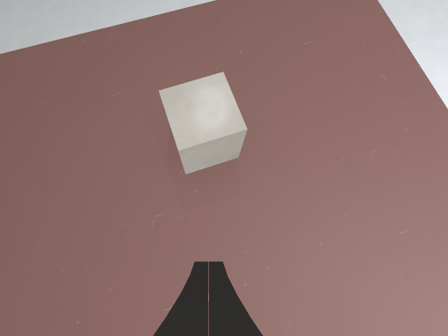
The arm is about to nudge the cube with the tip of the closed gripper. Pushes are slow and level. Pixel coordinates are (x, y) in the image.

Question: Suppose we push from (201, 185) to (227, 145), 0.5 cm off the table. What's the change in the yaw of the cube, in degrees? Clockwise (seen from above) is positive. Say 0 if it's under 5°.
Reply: -27
